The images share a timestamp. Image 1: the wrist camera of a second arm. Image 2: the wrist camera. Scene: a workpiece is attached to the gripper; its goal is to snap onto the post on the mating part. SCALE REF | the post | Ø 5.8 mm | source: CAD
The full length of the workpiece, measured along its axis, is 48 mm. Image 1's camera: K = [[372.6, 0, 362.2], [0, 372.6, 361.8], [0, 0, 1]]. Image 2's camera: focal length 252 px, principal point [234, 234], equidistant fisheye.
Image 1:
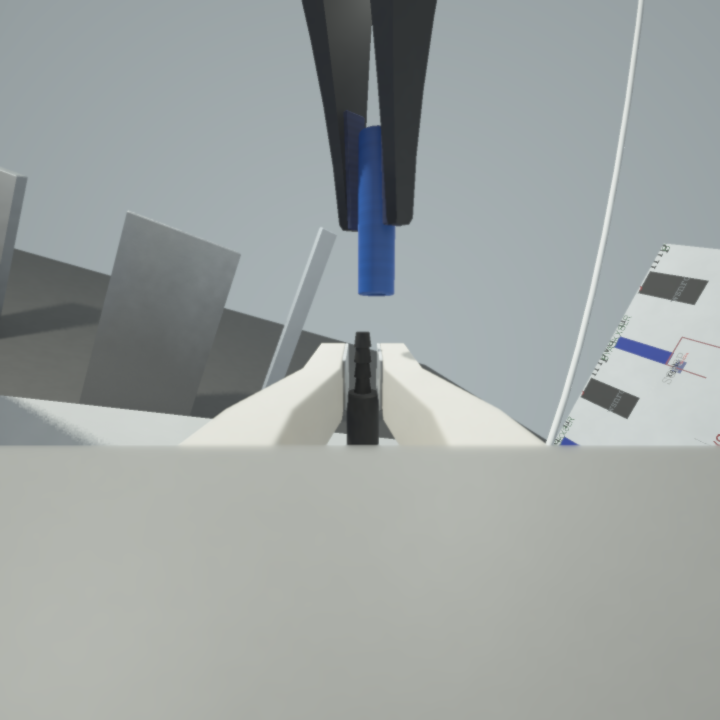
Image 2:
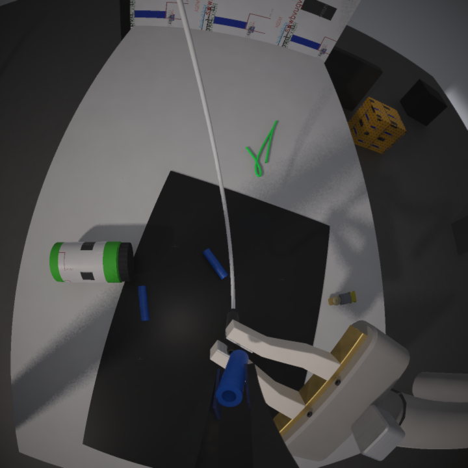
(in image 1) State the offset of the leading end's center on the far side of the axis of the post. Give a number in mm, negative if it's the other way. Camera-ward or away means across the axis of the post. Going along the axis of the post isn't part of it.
-3.2
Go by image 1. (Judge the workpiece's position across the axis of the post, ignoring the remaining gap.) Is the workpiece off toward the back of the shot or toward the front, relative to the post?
Toward the front
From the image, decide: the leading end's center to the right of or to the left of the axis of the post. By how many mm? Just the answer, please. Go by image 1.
4.3 mm right
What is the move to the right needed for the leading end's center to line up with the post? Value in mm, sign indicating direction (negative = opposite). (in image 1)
-4.3
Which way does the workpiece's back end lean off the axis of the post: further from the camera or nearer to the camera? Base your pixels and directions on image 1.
further
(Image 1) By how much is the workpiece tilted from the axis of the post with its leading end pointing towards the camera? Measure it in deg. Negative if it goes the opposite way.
7
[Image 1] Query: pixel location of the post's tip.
[362, 332]
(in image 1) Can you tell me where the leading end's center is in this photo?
[376, 294]
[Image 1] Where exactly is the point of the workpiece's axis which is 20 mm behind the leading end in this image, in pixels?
[376, 229]
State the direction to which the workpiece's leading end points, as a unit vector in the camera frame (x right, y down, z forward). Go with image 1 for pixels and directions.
[-0.01, 1.00, 0.07]
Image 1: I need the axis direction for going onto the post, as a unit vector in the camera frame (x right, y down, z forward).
[0.00, 0.98, 0.19]
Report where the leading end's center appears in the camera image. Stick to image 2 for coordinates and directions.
[239, 358]
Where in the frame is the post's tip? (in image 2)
[231, 352]
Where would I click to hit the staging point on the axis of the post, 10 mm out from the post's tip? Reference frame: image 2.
[230, 359]
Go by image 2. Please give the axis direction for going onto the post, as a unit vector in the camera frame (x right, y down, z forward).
[0.01, 0.05, 1.00]
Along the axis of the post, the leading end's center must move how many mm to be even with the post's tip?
12.1 mm
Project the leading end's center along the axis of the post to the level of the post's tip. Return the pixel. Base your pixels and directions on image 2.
[238, 350]
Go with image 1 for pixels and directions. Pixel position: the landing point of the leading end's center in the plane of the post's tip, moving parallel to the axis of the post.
[375, 333]
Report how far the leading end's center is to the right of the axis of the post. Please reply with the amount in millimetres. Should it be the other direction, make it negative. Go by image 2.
5.1
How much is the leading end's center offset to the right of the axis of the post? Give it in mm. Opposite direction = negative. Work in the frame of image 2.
5.1
